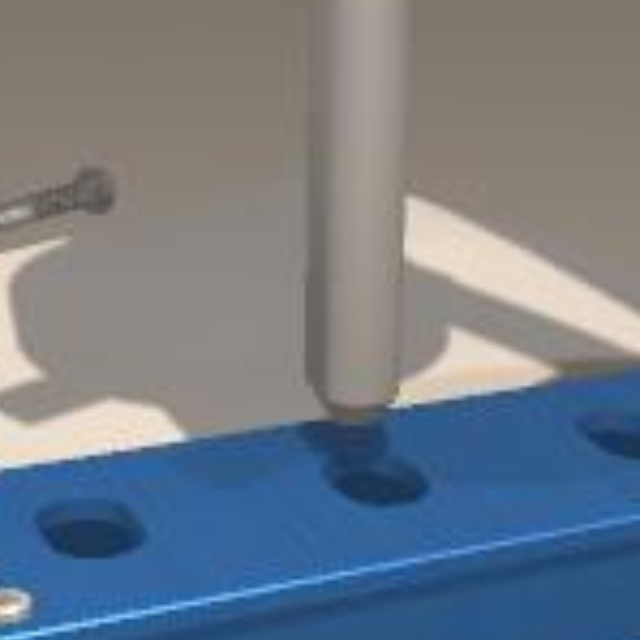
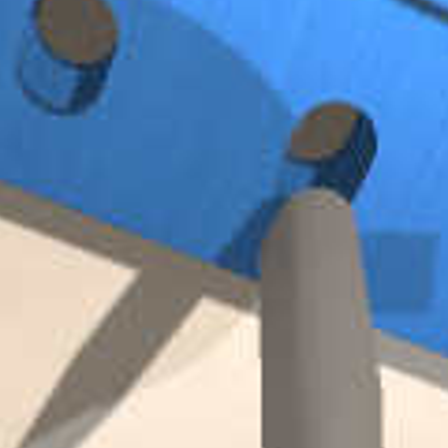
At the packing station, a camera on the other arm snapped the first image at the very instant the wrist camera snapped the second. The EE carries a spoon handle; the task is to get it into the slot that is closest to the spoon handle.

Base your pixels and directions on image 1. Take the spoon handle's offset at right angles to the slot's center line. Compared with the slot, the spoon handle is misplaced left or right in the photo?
Left

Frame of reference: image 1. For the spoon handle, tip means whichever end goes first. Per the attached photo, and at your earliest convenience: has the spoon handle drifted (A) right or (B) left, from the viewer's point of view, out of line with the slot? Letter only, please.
B

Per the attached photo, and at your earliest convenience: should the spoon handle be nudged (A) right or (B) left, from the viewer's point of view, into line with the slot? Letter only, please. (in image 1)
A

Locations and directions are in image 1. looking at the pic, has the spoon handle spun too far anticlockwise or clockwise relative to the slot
clockwise

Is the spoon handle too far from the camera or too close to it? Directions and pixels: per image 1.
Too far from the camera, by 7 mm.

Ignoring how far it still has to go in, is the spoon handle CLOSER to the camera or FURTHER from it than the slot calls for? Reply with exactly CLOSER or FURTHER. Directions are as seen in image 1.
FURTHER
